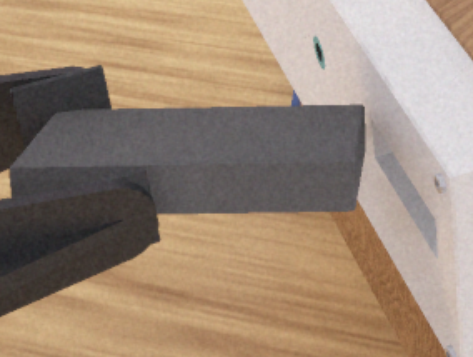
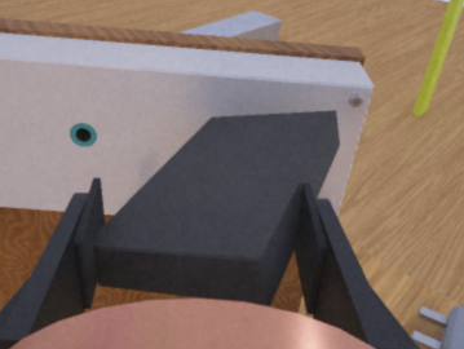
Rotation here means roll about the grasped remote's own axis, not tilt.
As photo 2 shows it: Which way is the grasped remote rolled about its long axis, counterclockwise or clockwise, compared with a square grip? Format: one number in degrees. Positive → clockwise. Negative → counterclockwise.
-14
